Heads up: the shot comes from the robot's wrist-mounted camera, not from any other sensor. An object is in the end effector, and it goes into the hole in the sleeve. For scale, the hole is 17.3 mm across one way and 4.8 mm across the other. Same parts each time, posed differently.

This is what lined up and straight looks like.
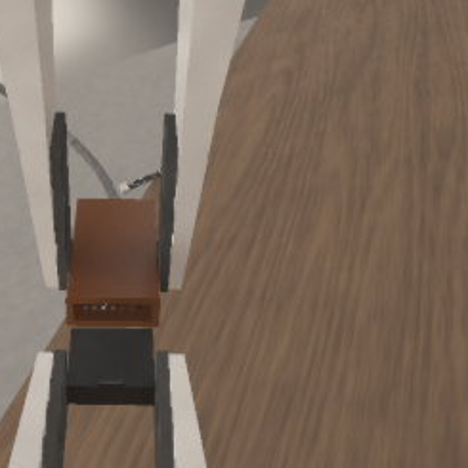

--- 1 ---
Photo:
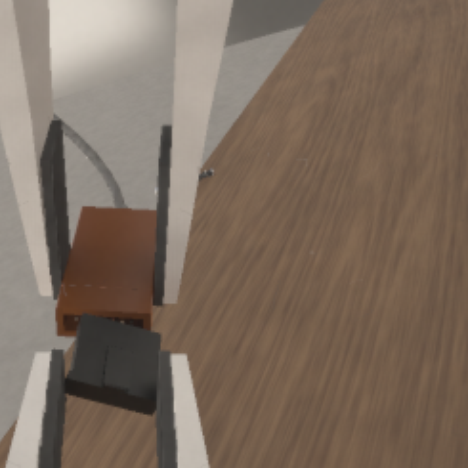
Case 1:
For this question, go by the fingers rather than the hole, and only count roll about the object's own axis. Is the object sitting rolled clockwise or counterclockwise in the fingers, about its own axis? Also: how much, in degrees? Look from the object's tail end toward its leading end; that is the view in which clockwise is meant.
Clockwise, 16 degrees
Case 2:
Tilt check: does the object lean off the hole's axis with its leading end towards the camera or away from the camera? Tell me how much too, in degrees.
Towards, 8 degrees
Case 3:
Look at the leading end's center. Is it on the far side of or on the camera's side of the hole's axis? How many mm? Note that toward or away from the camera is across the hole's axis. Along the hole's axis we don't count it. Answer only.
Camera's side, 3 mm
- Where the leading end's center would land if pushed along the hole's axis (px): (121, 317)

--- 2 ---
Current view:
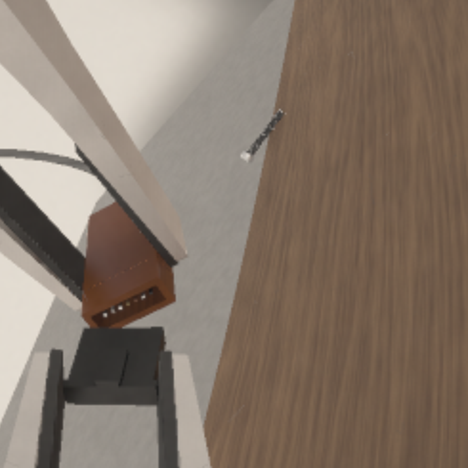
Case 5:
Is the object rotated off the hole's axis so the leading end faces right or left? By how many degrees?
Right, 9 degrees
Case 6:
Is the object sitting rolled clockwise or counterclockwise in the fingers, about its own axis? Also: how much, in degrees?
Counterclockwise, 10 degrees
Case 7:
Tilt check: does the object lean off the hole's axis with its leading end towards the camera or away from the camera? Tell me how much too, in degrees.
Towards, 1 degree
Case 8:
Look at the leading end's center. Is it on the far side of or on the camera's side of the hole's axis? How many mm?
Camera's side, 2 mm
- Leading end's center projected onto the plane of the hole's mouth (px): (124, 300)

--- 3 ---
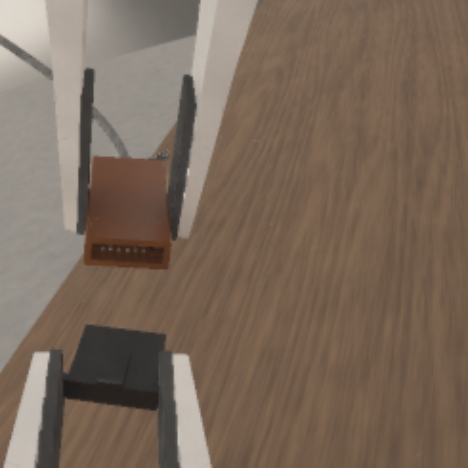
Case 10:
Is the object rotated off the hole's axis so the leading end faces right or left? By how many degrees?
Right, 10 degrees
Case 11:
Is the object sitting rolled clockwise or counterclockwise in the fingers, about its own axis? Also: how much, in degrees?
0 degrees
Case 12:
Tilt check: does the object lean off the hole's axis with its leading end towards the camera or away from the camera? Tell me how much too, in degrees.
Away, 1 degree
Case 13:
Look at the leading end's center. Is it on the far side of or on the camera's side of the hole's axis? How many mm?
Far side, 2 mm
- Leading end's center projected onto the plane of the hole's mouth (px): (126, 261)

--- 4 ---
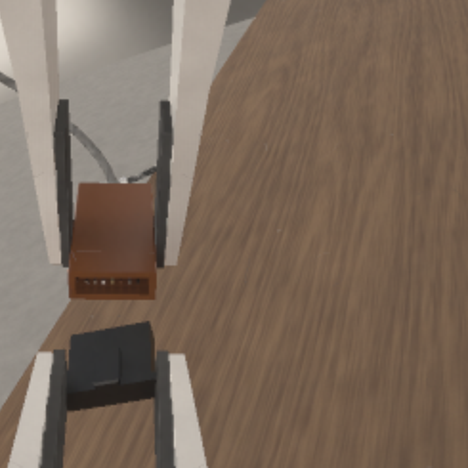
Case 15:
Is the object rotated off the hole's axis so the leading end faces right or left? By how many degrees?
0 degrees
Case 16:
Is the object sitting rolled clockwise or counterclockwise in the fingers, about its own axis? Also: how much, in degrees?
Counterclockwise, 14 degrees
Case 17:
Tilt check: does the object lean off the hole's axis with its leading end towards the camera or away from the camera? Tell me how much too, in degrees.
0 degrees
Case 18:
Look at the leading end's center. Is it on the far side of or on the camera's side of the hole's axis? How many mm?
Camera's side, 2 mm
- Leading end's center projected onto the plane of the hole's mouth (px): (113, 278)

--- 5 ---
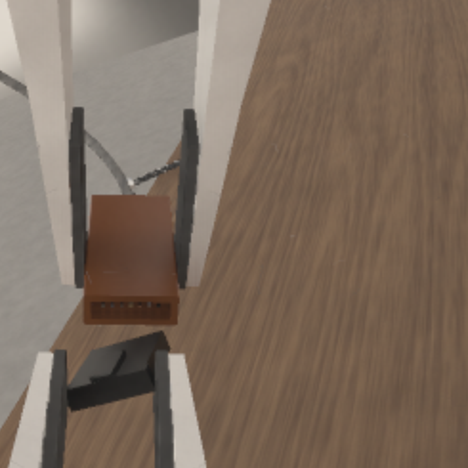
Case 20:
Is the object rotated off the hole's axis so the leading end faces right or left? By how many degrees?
Right, 14 degrees
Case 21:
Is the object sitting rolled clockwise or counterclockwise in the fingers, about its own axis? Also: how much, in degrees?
Counterclockwise, 25 degrees
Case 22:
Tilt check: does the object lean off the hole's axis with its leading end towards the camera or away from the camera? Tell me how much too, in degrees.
Away, 14 degrees
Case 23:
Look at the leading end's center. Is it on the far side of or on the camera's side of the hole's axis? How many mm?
Far side, 5 mm
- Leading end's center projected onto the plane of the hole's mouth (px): (130, 327)

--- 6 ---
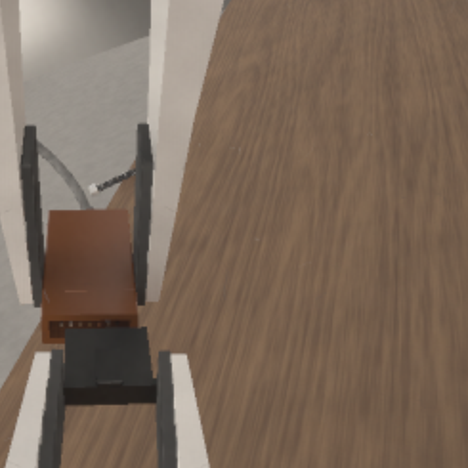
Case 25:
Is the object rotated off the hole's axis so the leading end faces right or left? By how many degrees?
Left, 1 degree
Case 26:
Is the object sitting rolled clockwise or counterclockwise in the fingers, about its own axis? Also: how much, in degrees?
0 degrees
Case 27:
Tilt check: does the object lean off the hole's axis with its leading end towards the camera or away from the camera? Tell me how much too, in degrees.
0 degrees
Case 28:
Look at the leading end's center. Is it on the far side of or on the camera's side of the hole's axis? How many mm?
0 mm
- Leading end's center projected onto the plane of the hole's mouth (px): (105, 328)

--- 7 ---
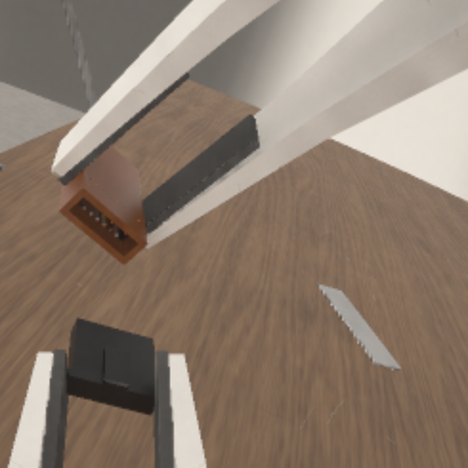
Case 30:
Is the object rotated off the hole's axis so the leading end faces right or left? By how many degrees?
Right, 2 degrees
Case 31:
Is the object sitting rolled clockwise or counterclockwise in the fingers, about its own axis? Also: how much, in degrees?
Clockwise, 19 degrees
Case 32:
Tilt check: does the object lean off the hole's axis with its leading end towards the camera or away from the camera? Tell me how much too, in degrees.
Towards, 4 degrees
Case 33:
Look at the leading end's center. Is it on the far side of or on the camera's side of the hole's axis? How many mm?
Far side, 14 mm
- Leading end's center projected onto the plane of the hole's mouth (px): (110, 280)
